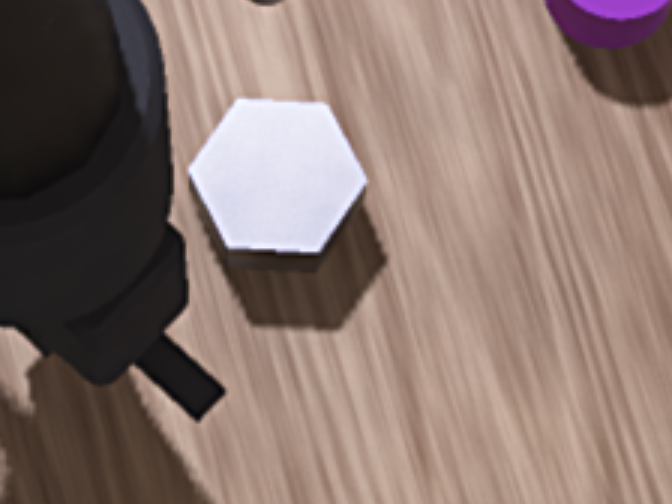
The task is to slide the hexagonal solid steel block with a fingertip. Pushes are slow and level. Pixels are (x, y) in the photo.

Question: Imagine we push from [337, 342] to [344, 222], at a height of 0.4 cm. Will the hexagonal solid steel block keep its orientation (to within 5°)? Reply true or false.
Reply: false
